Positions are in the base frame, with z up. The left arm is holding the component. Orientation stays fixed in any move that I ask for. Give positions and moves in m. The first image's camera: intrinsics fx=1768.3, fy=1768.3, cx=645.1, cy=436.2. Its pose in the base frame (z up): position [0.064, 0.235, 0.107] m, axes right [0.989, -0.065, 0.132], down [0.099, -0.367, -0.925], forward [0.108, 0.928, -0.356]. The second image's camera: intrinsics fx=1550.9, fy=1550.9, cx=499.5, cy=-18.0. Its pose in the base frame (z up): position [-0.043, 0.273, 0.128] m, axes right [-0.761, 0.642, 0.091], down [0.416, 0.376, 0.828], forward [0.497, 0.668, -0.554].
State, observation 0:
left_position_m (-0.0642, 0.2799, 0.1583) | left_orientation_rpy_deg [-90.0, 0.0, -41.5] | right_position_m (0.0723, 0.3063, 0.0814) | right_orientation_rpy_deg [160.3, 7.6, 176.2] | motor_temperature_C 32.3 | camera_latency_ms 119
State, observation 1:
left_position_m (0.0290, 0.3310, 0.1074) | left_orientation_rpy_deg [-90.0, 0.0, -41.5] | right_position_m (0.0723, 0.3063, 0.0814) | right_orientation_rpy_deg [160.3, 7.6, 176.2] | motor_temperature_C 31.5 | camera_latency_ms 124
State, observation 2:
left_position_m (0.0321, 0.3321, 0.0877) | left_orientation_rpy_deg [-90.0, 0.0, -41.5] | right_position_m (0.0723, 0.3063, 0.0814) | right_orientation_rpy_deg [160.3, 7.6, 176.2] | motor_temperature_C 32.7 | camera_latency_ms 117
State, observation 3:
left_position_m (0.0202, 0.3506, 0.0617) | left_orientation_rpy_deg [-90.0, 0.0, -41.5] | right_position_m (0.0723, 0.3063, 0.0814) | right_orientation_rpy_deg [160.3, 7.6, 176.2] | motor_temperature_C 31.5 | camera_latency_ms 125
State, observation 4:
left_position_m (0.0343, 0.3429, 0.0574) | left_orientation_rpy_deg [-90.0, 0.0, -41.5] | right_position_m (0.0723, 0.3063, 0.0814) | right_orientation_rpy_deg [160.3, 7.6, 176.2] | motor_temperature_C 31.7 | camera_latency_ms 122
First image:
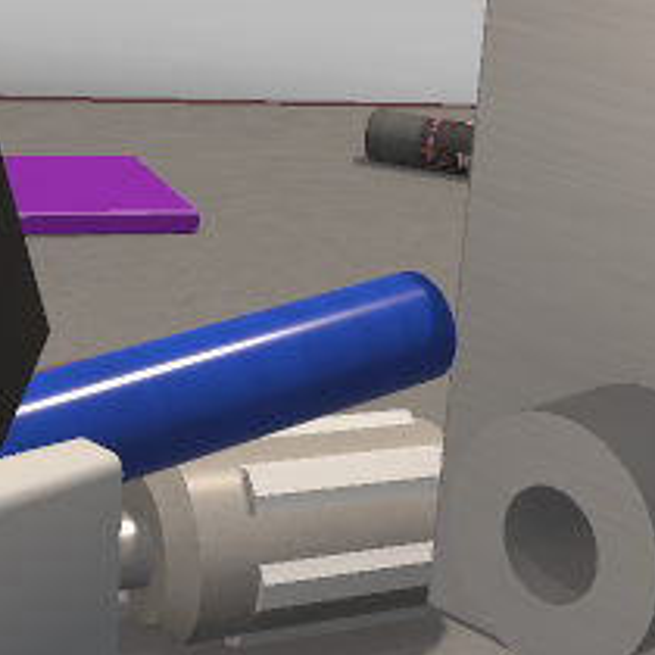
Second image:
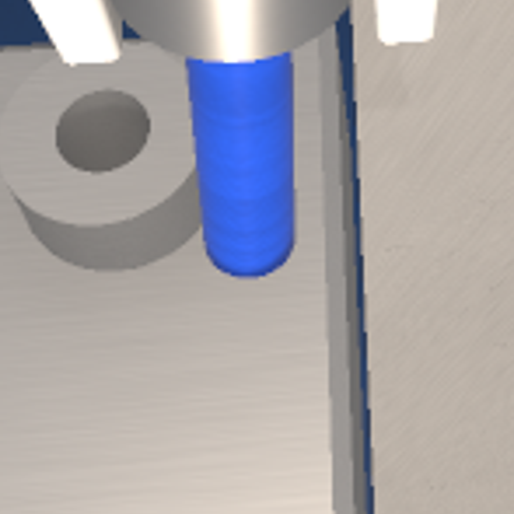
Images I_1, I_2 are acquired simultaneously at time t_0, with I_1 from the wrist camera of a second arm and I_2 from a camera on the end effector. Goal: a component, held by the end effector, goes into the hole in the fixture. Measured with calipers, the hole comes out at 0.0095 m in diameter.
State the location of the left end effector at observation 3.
(0.0202, 0.3506, 0.0617)
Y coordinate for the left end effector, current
0.3429
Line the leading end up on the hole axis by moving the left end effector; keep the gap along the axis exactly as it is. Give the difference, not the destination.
(0.0111, -0.0098, -0.0134)
